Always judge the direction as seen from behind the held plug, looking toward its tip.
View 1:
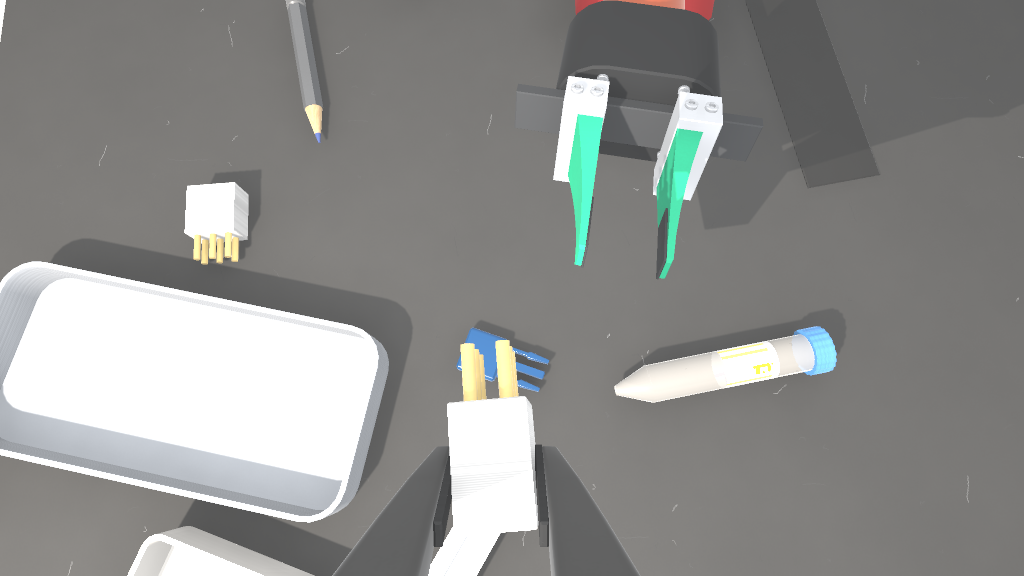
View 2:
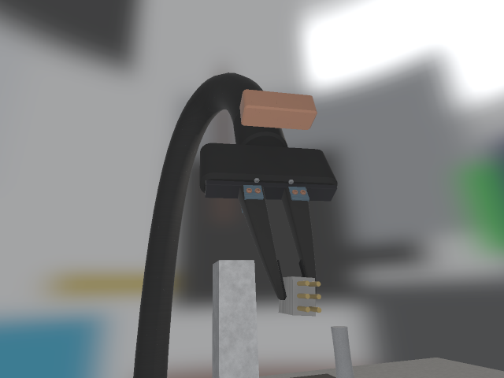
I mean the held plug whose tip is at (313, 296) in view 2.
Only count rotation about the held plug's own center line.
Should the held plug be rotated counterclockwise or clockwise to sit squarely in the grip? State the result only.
clockwise
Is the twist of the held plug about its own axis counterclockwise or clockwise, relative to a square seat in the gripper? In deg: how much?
counterclockwise, 4 degrees
